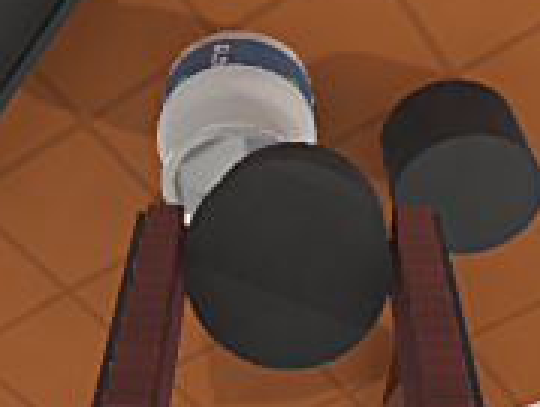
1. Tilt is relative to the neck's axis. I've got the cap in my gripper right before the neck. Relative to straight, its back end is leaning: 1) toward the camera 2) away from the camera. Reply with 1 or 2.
1

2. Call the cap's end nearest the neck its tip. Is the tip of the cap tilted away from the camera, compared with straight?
Yes

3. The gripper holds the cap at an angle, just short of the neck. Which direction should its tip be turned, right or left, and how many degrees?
Left, 6 degrees

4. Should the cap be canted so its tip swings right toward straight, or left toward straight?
Left

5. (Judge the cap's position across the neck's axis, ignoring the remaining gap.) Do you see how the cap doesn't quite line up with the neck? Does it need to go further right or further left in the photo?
It needs to go further left.

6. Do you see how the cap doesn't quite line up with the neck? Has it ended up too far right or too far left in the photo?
It's ended up too far right.

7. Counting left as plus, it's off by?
-12 mm
